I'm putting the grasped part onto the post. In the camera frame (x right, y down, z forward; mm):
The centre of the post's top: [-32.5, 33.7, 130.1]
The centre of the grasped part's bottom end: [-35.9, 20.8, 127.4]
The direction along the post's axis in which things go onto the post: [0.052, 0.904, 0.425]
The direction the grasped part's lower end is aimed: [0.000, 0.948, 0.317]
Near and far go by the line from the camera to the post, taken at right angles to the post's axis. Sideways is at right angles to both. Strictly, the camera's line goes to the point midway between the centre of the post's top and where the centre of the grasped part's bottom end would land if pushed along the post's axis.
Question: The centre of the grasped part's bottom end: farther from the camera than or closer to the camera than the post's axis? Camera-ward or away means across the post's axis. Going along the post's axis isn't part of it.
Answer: farther
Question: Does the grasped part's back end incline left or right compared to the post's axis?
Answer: right
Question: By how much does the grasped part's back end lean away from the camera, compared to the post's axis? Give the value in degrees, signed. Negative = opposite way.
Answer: 5
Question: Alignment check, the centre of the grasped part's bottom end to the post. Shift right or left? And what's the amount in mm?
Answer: 1 mm right
